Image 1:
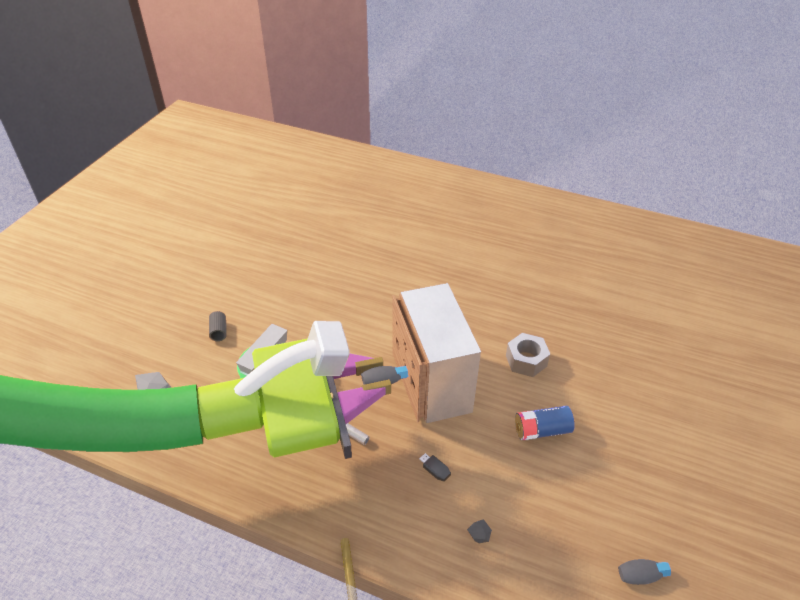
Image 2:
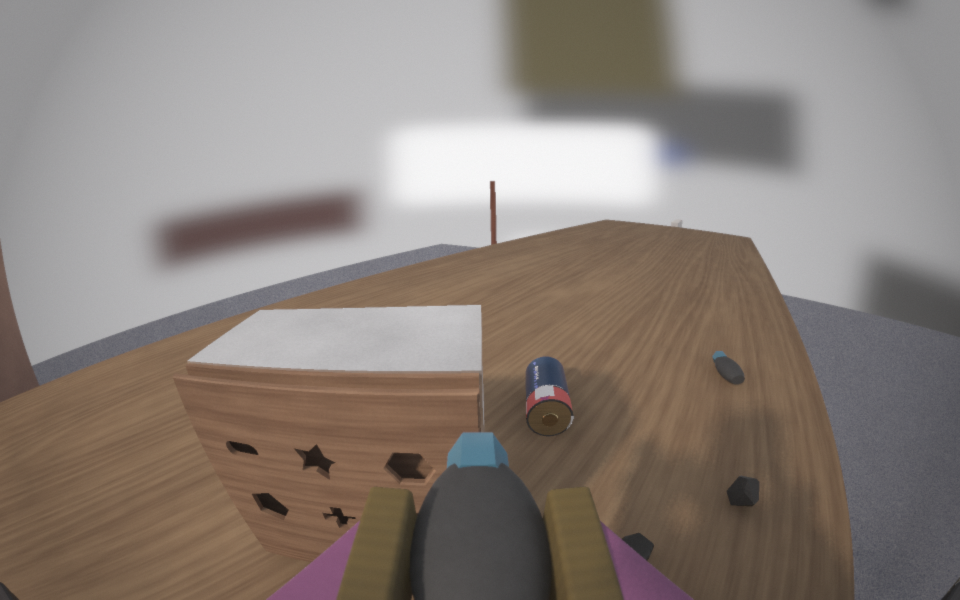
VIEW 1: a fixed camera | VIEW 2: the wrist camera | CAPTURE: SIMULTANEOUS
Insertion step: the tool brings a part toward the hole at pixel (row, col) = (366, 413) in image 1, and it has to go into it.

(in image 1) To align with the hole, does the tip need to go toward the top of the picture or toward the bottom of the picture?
Up
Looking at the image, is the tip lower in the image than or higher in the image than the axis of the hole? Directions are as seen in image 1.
Lower
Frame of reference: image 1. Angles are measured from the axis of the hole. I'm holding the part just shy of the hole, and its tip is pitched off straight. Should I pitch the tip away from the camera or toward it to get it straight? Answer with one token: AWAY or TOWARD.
TOWARD
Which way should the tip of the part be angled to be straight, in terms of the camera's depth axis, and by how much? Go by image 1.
Toward the camera, 4°
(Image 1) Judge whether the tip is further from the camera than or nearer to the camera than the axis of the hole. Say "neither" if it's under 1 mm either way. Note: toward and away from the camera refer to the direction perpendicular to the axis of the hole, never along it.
Nearer
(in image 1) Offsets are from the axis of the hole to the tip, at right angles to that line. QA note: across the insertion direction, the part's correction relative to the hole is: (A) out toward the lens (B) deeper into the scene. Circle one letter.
B
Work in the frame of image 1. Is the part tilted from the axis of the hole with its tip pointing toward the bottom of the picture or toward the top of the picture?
Down
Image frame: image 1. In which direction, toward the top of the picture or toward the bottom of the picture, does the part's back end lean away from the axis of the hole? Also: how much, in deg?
2° up
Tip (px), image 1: [406, 371]
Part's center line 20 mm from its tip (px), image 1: [384, 375]
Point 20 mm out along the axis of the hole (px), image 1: [392, 371]
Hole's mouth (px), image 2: [409, 469]
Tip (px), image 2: [477, 451]
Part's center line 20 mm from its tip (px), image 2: [479, 527]
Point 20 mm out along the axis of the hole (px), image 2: [395, 531]
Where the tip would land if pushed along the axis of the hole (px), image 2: [477, 416]
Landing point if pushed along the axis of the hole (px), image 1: [419, 369]
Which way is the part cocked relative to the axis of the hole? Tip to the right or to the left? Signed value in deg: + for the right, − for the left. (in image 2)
0
